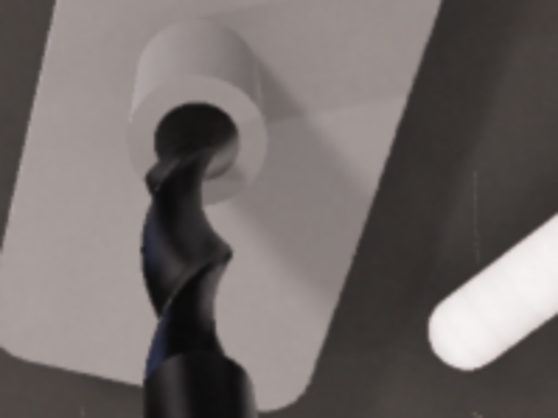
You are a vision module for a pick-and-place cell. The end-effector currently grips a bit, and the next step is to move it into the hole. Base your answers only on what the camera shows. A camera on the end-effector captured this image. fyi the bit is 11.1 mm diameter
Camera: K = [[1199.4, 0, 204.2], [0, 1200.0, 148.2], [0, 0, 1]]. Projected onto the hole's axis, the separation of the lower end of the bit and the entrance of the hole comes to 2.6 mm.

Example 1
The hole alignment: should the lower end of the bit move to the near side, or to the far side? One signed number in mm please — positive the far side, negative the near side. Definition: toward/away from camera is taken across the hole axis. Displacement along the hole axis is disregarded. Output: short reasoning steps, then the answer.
Leading end at (180, 166), hole at (196, 142)
Gap along the axis ≈ 2.6 mm
Pushed straight in, it lands at (180, 158)
Its miss has a component of 16.6 px to the far side
Scale that way ≈ 6.71 px/mm
Offset = 16.6 / 6.71 = 2.5 mm
Answer: -2.5
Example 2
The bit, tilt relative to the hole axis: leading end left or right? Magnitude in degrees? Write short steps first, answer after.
Leading end at (180, 166)
50 mm back along its center line: (198, 394)
If it were straight, that would be at (170, 366)
The difference has a component of 28.8 px right
At about 10.17 px/mm, that's 28.8 / 10.17 = 2.8 mm
Its rear end leans asin(2.8 / 50) = 3° that way, so its leading end points left
Answer: 3° left
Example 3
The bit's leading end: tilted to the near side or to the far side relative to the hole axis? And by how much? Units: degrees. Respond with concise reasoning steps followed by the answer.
If it were straight, the bit would be seen about 23° from end-on
It's seen about 27° from end-on
Its rear end leans 27 - 23 = 4° to the far side, so its leading end points to the near side
Answer: 4° to the near side
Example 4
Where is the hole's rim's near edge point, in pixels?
(198, 101)
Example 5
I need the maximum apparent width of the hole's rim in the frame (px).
86
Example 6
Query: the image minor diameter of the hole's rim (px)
80
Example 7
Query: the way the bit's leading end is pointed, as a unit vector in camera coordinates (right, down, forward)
[-0.05, -0.44, 0.90]
